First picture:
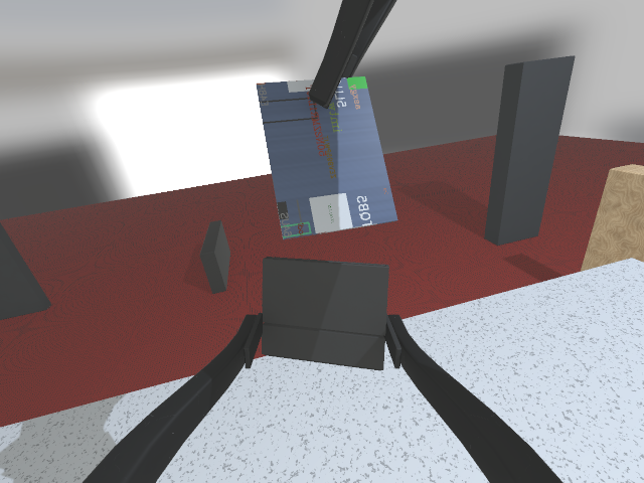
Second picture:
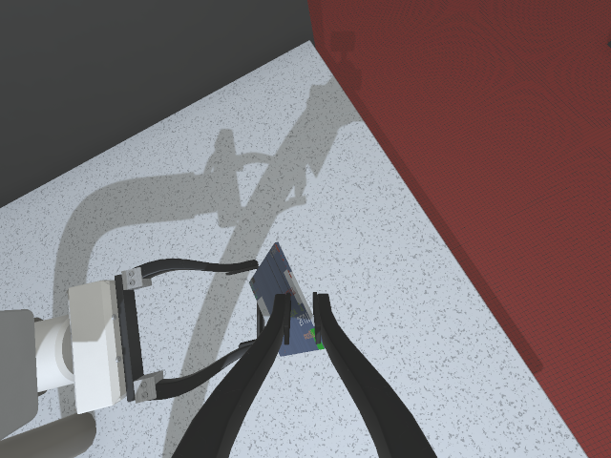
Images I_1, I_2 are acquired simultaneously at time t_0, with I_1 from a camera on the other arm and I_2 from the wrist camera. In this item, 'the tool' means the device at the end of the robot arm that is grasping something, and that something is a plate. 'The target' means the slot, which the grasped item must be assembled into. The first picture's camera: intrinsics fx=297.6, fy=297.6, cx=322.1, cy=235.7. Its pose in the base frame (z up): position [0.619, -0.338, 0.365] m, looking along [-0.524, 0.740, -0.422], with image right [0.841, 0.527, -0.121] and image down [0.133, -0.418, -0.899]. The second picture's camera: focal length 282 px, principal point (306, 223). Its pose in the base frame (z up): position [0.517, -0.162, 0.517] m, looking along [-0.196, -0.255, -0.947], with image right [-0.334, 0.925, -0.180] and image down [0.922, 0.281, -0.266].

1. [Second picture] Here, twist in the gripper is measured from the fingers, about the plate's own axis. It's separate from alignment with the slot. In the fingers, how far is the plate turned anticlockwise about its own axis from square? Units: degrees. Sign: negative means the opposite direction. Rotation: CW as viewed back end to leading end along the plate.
27

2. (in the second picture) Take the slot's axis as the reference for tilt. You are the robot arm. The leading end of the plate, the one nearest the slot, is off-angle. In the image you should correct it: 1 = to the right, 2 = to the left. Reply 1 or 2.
1

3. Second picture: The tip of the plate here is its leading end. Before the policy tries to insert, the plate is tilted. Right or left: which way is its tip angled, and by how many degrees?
Left, 10 degrees
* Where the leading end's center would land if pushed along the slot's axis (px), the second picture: (264, 315)
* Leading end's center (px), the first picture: (342, 230)

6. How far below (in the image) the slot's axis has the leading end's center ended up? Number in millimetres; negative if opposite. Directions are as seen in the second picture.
7.8

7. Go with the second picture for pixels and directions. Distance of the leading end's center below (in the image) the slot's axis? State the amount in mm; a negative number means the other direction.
7.8
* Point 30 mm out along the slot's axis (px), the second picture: (262, 308)
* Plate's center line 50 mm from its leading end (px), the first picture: (323, 134)
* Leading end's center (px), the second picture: (265, 317)

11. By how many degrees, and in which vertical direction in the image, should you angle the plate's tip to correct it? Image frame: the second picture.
15° up

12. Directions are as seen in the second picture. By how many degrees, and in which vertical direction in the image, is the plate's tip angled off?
15° down
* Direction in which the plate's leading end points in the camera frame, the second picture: [-0.34, 0.44, 0.83]
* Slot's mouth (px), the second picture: (261, 305)

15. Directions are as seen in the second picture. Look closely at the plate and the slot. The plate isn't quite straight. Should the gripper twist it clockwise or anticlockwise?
clockwise

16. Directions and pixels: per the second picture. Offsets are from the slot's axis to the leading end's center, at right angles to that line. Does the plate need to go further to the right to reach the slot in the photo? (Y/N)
N

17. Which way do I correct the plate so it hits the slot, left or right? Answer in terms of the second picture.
left
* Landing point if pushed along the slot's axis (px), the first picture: (341, 261)
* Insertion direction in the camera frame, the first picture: [-0.03, 0.99, 0.10]
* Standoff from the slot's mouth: 15.5 mm
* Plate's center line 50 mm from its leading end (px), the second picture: (283, 304)
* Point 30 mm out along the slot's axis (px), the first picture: (326, 199)
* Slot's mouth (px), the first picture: (324, 261)
